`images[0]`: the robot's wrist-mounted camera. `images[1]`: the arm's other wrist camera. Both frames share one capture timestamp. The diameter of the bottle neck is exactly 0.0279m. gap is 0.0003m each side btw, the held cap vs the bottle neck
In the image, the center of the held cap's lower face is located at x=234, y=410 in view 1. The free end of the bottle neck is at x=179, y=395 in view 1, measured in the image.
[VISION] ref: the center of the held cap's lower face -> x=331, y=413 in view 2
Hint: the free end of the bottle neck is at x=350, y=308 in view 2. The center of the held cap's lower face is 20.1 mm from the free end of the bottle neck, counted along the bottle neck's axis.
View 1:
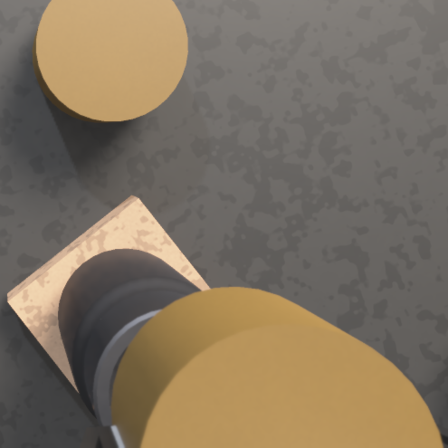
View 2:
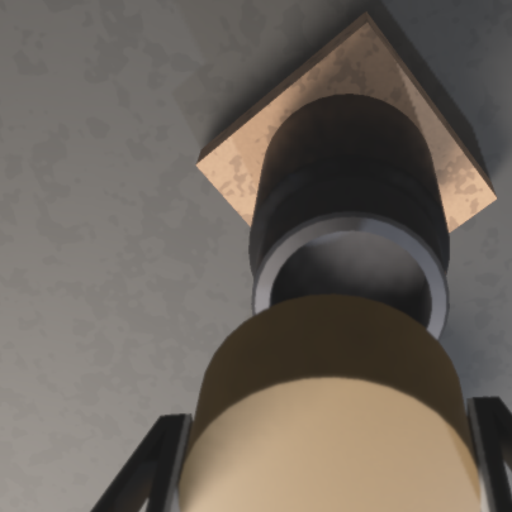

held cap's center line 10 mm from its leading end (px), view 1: x=259, y=441
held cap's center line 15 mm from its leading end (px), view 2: x=330, y=482
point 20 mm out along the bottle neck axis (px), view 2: x=352, y=379
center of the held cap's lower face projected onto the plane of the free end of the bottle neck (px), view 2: x=331, y=339
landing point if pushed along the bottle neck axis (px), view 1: x=195, y=364

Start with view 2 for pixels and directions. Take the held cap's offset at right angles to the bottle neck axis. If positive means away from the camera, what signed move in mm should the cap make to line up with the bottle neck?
-4.9 mm

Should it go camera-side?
Yes.

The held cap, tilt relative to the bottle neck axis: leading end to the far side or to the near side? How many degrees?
0 deg

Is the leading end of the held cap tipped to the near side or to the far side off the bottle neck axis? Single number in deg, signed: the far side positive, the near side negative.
0

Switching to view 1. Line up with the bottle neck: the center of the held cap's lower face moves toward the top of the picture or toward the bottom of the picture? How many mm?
down, 4.9 mm

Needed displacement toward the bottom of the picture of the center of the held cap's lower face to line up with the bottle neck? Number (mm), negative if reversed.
4.9
